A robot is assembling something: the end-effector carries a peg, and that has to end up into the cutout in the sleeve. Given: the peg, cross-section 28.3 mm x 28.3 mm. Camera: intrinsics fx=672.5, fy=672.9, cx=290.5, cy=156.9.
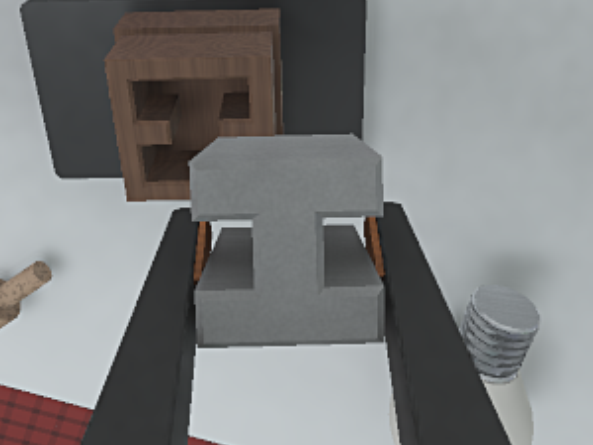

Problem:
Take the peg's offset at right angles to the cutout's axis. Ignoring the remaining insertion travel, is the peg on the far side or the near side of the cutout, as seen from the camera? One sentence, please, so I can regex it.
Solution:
It is on the near side.

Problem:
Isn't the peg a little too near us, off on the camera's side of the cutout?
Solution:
Yes

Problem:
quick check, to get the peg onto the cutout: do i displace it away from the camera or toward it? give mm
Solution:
away from the camera, 10.0 mm

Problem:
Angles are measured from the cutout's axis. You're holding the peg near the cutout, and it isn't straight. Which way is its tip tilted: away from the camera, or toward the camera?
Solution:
away

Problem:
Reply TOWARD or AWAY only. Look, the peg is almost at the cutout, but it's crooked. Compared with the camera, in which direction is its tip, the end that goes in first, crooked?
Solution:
AWAY

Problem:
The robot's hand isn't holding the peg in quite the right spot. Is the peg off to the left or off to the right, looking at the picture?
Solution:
It's off to the right.

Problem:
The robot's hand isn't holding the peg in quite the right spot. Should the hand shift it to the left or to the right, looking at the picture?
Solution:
It should shift it to the left.

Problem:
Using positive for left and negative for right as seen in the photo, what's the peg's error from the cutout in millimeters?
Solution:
-24.4 mm

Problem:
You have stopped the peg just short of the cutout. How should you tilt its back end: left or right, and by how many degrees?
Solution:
Right, 3°
